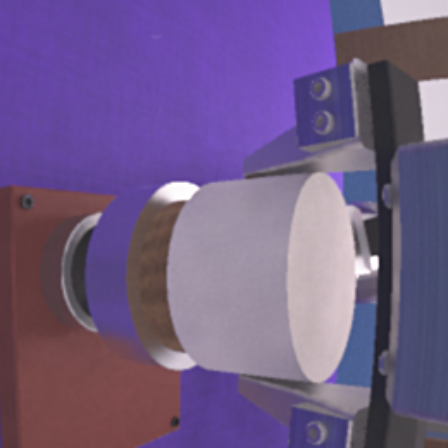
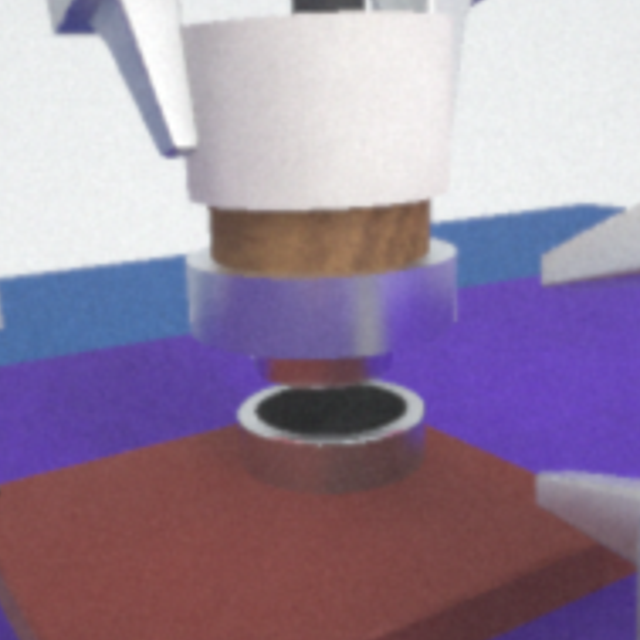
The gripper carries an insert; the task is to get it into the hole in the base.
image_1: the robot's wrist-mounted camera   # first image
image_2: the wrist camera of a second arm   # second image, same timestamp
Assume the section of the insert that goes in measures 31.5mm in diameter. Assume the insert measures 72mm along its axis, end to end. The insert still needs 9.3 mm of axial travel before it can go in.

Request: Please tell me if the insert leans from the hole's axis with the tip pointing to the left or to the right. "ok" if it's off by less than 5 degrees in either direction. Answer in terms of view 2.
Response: ok

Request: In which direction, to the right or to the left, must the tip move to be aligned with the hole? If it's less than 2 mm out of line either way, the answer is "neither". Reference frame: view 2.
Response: neither
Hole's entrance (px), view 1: (107, 272)
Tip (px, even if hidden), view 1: (124, 275)
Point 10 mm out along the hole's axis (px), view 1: (128, 272)
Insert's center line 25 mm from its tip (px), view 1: (184, 276)
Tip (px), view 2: (323, 367)
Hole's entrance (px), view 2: (331, 406)
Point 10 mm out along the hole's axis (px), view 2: (329, 365)
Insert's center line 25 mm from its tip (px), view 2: (320, 257)
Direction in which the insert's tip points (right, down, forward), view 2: [0.04, 0.95, 0.32]
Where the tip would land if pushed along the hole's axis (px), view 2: (324, 405)
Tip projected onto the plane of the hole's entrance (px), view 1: (104, 274)
